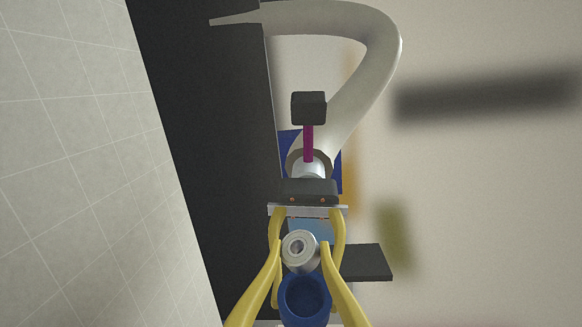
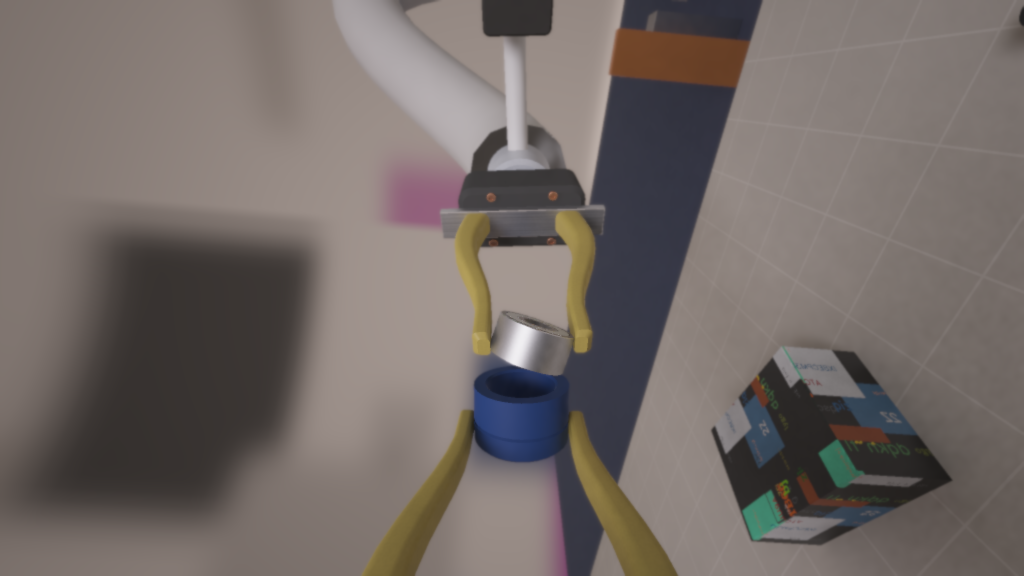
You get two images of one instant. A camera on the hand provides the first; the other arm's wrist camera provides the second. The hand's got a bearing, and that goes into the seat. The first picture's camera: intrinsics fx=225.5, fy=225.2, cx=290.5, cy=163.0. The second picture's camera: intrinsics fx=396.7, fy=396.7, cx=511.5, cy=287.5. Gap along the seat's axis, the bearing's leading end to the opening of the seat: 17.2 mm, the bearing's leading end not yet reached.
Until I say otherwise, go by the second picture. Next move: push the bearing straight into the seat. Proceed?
Not yet. Swing the bearing's tail end 18° left and 6° toward the camera, pivoting on its leading end. Shift the bearing 2 mm left and 20 mm away from the camera. Then guide it straight in.
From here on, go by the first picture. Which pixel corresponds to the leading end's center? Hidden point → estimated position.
(303, 255)
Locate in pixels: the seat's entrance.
(304, 294)
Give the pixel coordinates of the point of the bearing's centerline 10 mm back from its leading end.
(298, 248)
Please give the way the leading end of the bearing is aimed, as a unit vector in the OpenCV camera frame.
[0.36, 0.70, 0.62]
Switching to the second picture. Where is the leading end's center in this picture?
(525, 358)
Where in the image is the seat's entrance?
(521, 382)
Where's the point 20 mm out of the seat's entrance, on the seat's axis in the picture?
(521, 334)
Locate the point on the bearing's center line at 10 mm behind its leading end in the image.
(535, 331)
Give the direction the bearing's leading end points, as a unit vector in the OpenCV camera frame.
[-0.32, 0.94, 0.07]
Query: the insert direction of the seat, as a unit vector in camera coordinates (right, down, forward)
[0.00, 0.99, 0.16]
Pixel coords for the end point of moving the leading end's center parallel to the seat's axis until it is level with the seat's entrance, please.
(525, 404)
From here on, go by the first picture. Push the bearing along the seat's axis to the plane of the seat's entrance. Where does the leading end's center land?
(303, 267)
